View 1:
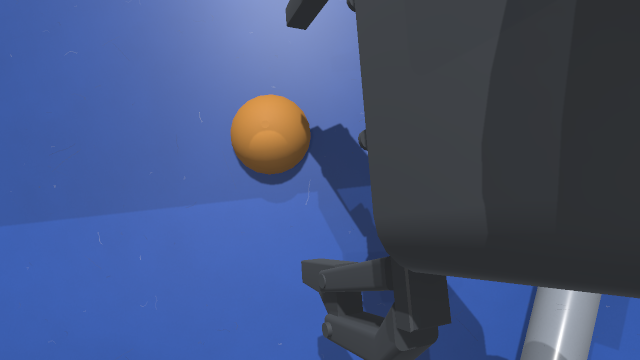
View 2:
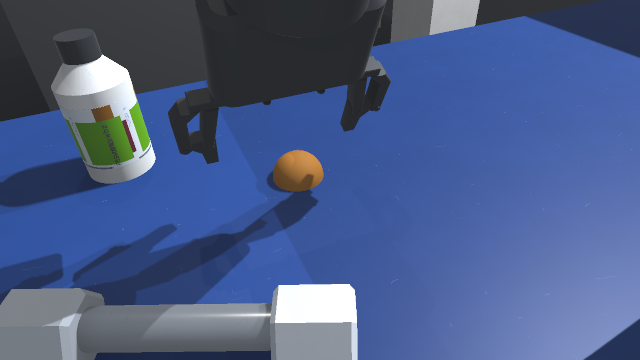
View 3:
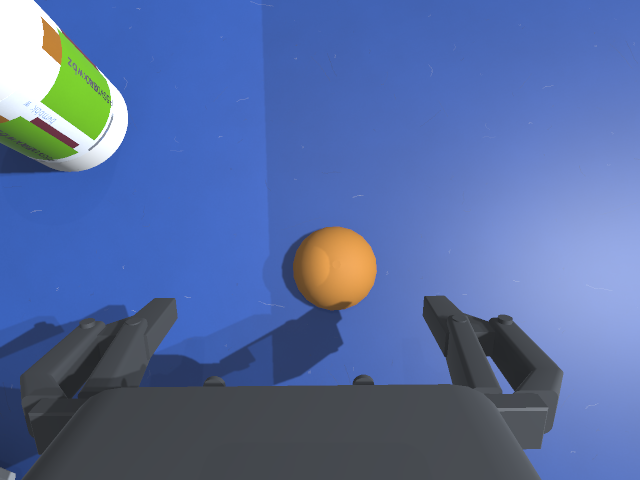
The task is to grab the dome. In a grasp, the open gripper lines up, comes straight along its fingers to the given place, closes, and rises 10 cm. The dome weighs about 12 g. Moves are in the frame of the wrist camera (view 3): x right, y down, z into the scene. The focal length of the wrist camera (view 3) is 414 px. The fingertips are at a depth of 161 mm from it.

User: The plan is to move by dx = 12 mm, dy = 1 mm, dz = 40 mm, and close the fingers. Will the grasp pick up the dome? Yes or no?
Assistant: No

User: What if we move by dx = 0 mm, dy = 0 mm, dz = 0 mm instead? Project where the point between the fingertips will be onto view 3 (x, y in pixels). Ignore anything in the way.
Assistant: [300, 308]

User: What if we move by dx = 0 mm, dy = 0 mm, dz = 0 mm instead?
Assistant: [300, 307]

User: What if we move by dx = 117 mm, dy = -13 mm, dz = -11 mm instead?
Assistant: [619, 276]

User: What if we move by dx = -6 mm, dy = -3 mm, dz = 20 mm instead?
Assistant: [288, 292]

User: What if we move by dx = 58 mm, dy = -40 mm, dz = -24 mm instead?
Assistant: [472, 199]

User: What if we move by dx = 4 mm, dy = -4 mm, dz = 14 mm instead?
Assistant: [311, 293]

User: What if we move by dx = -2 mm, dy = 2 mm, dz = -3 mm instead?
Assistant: [294, 313]
